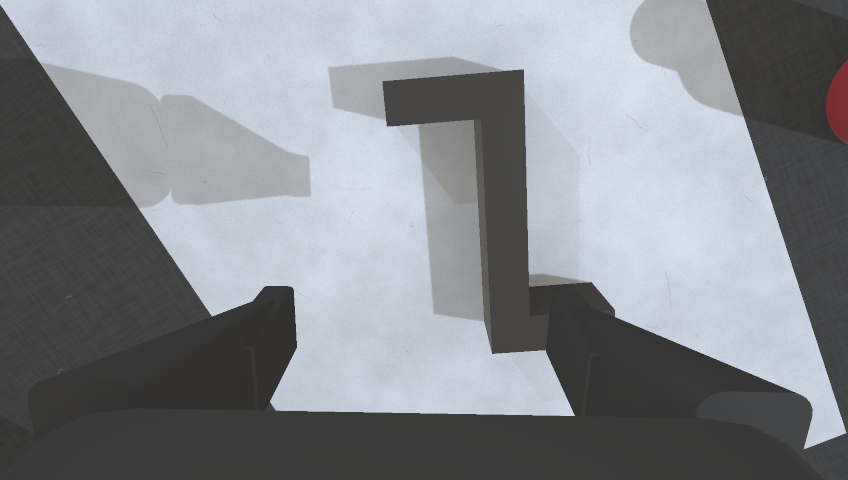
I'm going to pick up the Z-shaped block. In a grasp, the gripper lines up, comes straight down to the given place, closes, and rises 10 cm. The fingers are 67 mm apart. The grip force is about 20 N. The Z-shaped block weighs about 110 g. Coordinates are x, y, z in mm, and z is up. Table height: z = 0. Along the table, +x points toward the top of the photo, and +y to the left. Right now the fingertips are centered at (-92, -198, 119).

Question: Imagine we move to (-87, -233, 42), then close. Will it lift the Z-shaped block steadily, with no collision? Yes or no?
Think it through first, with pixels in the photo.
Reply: Open fingertips: (428, 226) and (594, 229)
Their height above the table: 42 mm
Way in: clear.
Between the pads: nothing. They close 8 mm short of it.
Answer: No
